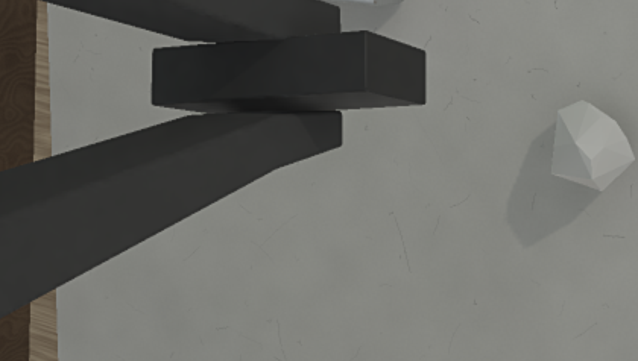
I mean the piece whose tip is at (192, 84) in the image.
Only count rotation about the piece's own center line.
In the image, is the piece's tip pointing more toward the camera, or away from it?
away
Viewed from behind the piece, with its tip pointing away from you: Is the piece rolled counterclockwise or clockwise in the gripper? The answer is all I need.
clockwise
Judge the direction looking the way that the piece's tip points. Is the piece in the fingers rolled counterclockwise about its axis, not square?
no
